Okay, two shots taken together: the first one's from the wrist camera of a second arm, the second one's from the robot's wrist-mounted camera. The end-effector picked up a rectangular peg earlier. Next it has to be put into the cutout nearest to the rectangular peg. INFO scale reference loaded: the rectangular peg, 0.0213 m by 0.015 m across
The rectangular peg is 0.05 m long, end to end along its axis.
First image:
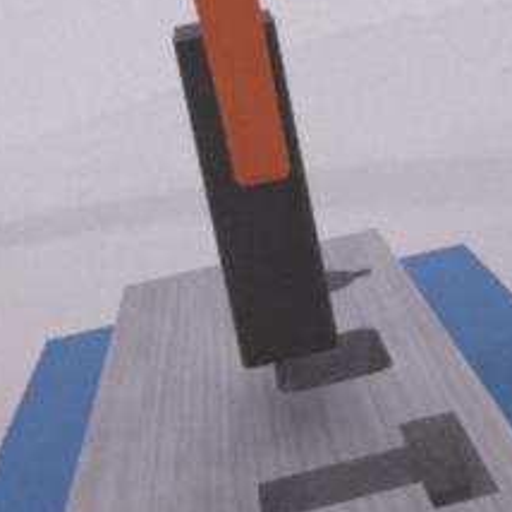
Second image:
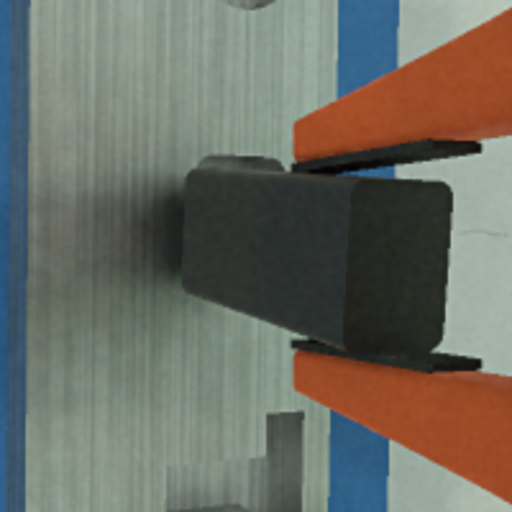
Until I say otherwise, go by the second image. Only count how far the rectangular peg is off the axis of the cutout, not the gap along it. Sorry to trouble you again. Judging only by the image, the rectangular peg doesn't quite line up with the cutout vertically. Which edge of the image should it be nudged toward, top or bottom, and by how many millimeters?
Top, 1.3 mm
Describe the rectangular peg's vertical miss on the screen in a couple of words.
Too far down
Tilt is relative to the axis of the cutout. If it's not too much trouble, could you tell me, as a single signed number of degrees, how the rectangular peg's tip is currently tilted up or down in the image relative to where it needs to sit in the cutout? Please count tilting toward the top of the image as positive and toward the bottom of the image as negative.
+4°
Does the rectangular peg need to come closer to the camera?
No.
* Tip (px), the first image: (286, 334)
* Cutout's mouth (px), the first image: (330, 358)
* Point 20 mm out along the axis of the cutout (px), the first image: (305, 237)
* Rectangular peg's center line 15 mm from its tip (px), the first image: (268, 244)
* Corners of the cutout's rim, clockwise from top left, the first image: (271, 349), (374, 324), (396, 368), (279, 397)
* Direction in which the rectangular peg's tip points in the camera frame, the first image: [0.18, 0.97, 0.17]
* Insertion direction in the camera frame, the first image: [0.19, 0.98, 0.11]
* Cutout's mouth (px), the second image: (240, 224)
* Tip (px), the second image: (224, 231)
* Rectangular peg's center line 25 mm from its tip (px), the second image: (297, 246)
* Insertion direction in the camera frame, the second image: [-0.40, -0.04, 0.92]
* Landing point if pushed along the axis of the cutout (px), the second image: (210, 231)
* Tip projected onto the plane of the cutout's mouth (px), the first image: (294, 369)
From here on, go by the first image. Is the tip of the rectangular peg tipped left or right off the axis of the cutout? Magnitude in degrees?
0°
